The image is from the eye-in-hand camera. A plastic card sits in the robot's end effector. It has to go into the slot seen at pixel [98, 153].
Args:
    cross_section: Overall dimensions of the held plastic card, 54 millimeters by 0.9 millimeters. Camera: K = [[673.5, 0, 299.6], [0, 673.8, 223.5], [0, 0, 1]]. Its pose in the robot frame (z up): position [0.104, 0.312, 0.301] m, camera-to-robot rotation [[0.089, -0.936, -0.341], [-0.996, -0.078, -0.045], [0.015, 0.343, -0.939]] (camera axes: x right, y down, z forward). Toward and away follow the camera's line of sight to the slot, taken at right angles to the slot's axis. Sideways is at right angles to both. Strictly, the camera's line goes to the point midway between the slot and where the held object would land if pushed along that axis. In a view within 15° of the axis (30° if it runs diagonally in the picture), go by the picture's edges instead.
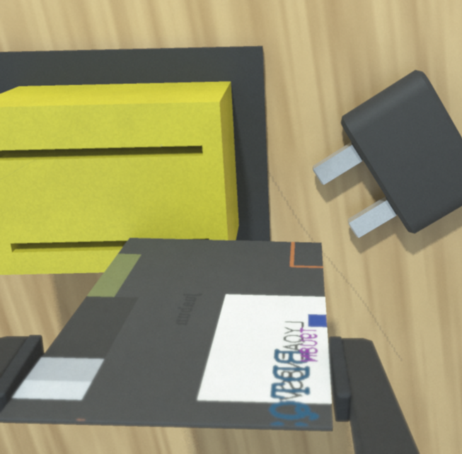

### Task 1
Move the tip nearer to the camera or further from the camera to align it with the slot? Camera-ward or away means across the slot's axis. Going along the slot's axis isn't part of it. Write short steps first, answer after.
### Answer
Tip at (225, 241), slot at (98, 153)
Gap along the axis ≈ 0.8 mm
Pushed straight in, it lands at (226, 240)
Its miss has a component of 14.6 px further from the camera
Scale that way ≈ 3.4 px/mm
Offset = 14.6 / 3.4 = 4.3 mm
Final answer: Nearer

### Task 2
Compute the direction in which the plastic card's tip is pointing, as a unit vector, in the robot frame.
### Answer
[-0.02, -0.03, -1.00]

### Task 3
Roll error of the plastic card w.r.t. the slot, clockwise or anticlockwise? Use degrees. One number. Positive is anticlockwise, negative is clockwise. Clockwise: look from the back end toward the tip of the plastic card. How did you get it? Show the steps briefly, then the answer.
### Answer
Across its tip, its midline runs from (134, 239) to (316, 243)
Matched to the slot, that would run from (135, 242) to (316, 239)
So it's rolled about 3° clockwise
Final answer: -3

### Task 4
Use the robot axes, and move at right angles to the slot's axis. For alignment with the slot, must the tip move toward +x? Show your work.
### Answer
Move to the right ≈ -41.6 mm, along [-0.44, -0.90, 0.00]
Move further from the camera ≈ -4.3 mm, along [-0.90, 0.44, 0.00]
x: -41.6 × -0.44 + -4.3 × -0.9 = 22.2 mm
Final answer: Yes

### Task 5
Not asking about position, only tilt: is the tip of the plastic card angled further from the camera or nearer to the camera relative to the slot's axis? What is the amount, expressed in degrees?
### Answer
1° further

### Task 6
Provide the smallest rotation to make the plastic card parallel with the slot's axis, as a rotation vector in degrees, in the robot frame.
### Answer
[2, -1, 0]

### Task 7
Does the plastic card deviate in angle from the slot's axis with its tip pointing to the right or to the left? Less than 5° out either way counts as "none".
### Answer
none

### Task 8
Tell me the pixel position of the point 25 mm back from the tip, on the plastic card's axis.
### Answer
(214, 276)

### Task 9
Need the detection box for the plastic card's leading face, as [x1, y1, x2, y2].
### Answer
[134, 237, 316, 245]

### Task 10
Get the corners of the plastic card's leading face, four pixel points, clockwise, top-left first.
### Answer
(134, 237), (316, 242), (316, 245), (134, 240)

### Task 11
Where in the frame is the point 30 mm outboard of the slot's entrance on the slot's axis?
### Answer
(63, 185)

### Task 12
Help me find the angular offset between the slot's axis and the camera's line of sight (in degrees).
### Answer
21

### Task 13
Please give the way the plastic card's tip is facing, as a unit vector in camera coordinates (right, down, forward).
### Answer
[0.01, -0.32, 0.95]

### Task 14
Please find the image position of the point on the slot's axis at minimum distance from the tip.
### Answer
(97, 153)
